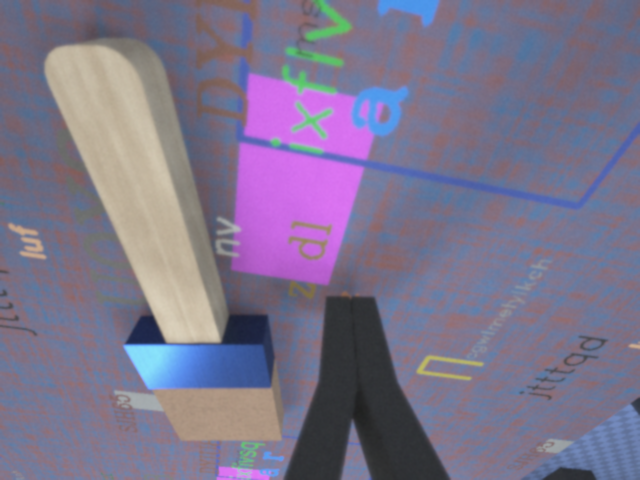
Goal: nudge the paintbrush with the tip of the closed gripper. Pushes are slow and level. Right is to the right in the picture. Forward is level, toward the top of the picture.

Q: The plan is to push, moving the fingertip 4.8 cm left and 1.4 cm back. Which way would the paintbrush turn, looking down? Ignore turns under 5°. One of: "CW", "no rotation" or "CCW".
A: no rotation
